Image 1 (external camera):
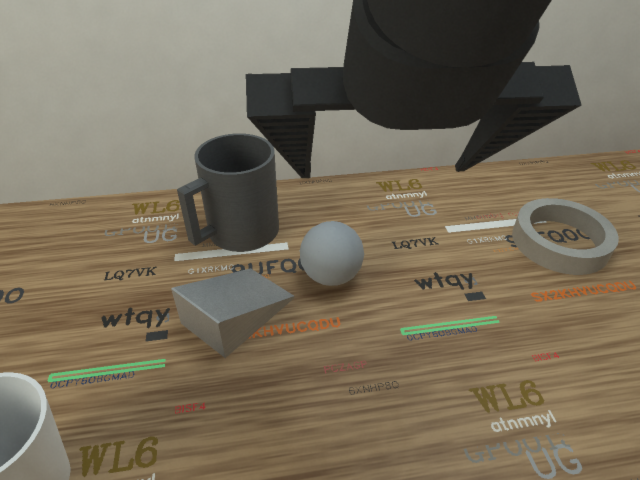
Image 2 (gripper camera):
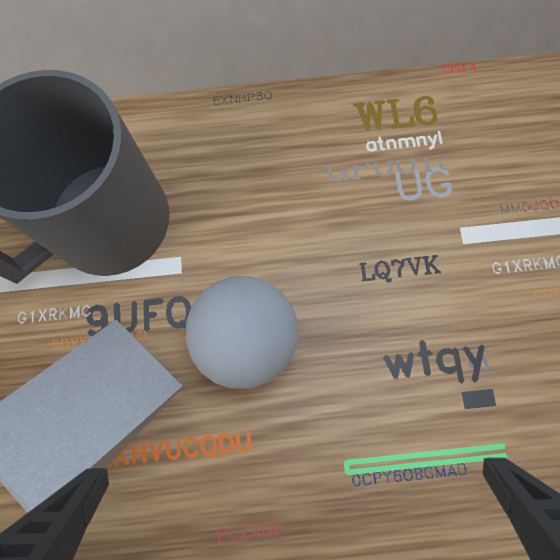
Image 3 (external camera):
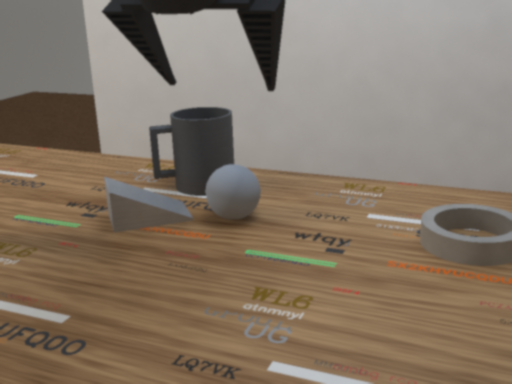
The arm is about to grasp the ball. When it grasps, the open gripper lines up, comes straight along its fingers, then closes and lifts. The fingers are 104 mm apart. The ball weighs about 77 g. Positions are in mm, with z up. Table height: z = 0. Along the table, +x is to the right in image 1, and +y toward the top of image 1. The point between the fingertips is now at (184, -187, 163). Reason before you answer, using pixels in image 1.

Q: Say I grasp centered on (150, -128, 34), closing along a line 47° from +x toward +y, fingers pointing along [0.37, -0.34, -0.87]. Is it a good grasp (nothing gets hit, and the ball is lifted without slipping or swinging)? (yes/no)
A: Open fingertips: (292, 278) and (363, 226)
Their height above the table: 34 mm
Way in: clear.
The fingers overlap it by 28 mm from their tips.
Width at the pads: 61 mm
Once gripped, the pads press on it about 15° from head-on.
Weight: about 77 g
Center of mass: (331, 253)
The pads can hold that.
Answer: yes
